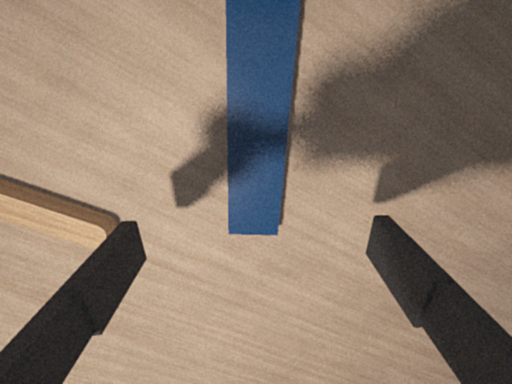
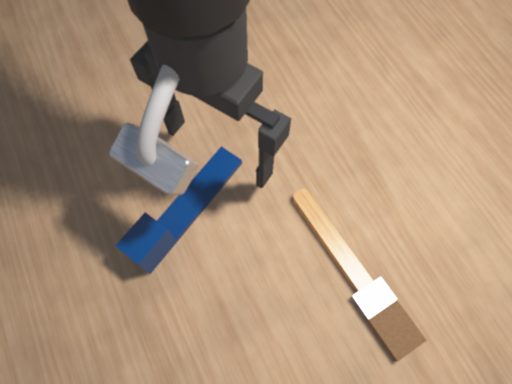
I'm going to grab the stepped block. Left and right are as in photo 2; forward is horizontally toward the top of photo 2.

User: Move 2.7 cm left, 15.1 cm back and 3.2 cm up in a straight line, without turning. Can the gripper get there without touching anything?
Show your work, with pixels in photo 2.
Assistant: Path of the gripper's tip: (219, 152) to (179, 291)
Height above the table: 3.7 cm to 6.9 cm
Nothing is in the way.
Answer: Yes.
